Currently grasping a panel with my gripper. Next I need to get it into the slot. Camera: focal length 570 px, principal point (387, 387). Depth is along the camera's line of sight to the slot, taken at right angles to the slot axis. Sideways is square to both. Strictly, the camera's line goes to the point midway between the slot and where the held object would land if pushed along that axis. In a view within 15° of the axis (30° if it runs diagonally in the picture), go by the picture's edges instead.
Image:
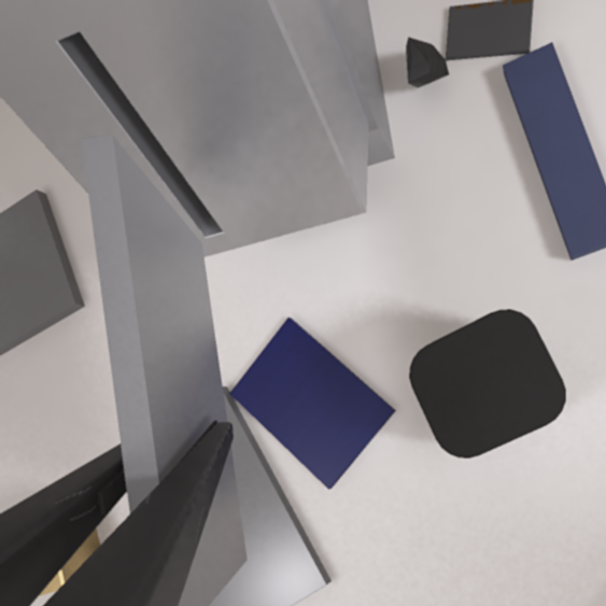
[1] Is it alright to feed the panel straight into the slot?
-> Not yet. Tilt the panel's back end 24° to the left and 22° toward the viewer, pivoting on its tip. Twist it 19° anticlockwise, as seen from its back end. Move the panel 4.8 mm to the left and 11.0 mm away from the viewer. Then slide it straight in.
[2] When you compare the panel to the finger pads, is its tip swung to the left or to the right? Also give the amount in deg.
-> 9° left
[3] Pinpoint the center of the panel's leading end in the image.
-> (155, 202)
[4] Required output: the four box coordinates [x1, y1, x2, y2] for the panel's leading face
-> [81, 134, 202, 245]
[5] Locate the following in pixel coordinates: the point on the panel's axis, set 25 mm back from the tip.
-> (169, 301)
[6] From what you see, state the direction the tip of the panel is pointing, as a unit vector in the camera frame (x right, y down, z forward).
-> [-0.16, -0.99, 0.06]
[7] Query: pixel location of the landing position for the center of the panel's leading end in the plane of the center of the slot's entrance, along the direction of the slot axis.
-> (180, 129)
